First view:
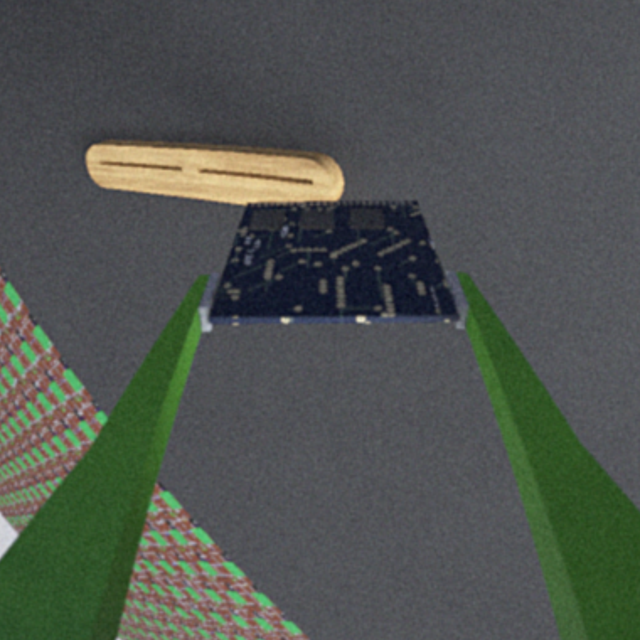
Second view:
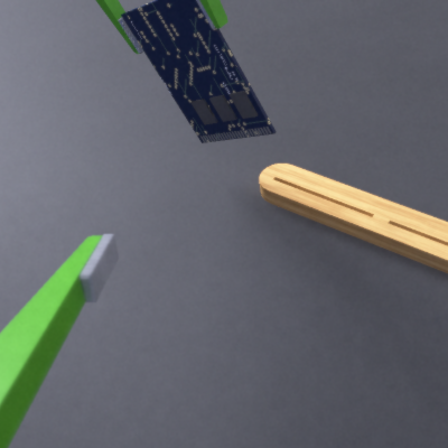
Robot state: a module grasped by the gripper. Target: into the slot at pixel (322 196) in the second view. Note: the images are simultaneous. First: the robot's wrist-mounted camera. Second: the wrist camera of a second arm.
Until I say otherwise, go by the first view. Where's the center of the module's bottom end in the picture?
(332, 202)

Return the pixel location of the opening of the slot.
(250, 175)

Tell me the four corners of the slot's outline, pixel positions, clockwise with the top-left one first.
(196, 167), (312, 179), (312, 185), (197, 172)

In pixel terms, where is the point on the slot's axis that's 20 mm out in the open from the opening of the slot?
(217, 194)

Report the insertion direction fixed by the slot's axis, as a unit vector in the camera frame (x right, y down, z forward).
[0.46, -0.48, 0.75]

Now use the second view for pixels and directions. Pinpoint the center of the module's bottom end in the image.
(237, 138)

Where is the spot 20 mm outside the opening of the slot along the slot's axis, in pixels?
(320, 163)

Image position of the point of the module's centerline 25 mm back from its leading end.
(208, 90)

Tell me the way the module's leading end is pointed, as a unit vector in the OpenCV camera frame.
[0.43, 0.74, 0.52]

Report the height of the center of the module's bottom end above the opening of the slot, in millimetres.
18.5

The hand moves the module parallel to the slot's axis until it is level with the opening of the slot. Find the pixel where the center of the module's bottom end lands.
(242, 168)

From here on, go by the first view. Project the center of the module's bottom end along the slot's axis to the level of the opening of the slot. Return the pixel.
(357, 183)

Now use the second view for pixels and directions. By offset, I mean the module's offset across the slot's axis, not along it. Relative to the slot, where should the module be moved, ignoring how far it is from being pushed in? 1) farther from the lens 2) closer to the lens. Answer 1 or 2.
2

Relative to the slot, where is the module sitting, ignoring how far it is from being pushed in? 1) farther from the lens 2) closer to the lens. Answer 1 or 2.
1

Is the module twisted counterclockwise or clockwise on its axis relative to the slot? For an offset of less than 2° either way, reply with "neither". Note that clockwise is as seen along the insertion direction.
Clockwise

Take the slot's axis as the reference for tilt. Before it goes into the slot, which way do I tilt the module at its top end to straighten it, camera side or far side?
Camera side

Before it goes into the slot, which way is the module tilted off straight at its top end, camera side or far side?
Far side

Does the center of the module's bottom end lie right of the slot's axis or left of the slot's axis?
Left

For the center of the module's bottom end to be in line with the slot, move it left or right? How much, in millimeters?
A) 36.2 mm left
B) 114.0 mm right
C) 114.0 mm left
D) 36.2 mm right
D

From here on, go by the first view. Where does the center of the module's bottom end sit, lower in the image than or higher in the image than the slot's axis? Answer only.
Lower

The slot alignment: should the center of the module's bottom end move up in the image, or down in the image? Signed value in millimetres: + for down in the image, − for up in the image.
-22.5
